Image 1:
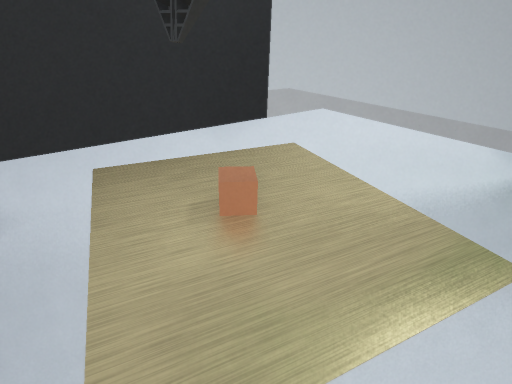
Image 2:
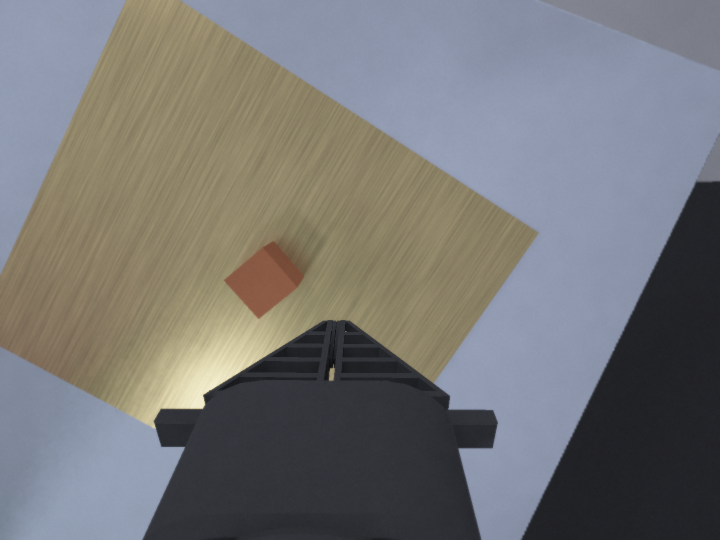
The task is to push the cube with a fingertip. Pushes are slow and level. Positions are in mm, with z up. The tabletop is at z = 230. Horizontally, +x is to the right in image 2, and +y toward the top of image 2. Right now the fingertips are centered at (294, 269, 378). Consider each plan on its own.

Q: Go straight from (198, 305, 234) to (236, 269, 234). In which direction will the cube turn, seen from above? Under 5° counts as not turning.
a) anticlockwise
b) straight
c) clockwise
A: c

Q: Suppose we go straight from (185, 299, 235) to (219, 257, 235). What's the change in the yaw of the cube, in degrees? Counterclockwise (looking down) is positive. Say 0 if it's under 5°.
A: 47

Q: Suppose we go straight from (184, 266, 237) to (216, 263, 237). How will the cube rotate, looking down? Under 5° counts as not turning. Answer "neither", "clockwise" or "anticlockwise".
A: neither
